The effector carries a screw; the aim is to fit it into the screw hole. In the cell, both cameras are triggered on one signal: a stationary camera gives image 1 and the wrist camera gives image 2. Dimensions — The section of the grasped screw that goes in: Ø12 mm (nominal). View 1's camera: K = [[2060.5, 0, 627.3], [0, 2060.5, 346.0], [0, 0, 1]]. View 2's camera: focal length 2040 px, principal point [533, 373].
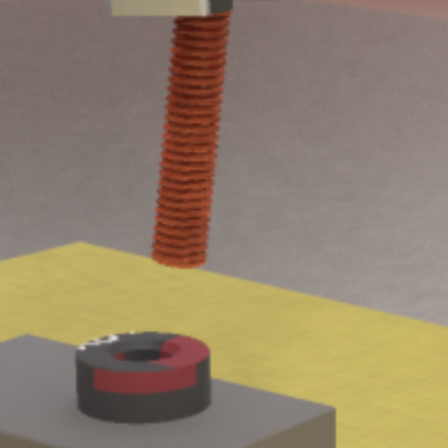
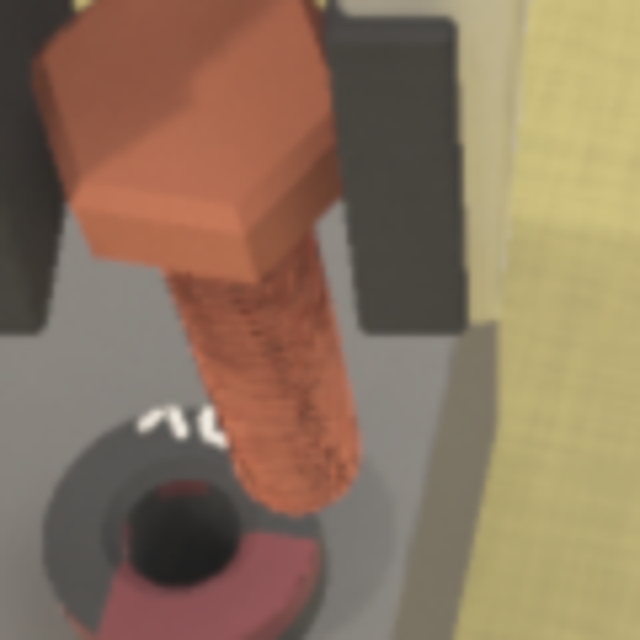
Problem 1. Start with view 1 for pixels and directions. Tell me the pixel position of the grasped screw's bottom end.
[178, 260]
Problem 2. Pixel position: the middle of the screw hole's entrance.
[143, 350]
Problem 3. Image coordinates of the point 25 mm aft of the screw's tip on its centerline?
[189, 147]
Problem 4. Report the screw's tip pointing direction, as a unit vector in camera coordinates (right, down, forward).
[-0.16, 0.93, 0.33]
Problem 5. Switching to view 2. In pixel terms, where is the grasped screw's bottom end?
[299, 456]
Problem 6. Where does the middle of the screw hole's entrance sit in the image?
[179, 526]
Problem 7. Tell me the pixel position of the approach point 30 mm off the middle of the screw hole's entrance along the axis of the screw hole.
[129, 378]
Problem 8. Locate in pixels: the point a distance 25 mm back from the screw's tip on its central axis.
[269, 353]
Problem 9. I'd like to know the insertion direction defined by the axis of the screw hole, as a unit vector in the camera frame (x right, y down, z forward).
[0.00, 0.50, 0.87]
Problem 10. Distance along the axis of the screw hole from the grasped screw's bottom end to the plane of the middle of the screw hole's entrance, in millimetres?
17 mm
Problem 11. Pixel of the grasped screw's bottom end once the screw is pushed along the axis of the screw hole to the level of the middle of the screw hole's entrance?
[314, 532]
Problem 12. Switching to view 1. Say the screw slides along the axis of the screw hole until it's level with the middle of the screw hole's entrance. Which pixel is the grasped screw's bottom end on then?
[180, 334]
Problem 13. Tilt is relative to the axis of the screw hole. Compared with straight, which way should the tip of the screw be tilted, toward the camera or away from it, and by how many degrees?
Toward the camera, 3.9°
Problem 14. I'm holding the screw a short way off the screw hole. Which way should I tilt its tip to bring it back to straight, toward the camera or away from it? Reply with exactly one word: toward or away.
toward
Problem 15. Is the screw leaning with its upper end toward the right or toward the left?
Its upper end is leaning toward the right.
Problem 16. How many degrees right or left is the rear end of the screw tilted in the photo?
6.6° right.
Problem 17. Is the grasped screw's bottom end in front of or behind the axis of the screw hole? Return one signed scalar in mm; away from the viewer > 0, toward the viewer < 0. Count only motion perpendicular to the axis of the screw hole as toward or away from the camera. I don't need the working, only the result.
11
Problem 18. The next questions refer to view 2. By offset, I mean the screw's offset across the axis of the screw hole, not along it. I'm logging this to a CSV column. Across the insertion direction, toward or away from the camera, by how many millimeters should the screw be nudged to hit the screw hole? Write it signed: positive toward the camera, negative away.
-5
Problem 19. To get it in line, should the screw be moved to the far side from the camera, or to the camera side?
To the far side from the camera, 5 mm.
